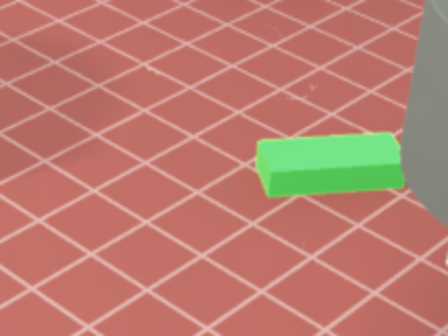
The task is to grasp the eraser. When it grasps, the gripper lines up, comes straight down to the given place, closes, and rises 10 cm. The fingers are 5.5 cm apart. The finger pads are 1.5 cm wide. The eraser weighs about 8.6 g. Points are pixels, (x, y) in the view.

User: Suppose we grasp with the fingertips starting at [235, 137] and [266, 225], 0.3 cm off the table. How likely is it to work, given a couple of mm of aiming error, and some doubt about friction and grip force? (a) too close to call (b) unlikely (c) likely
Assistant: a
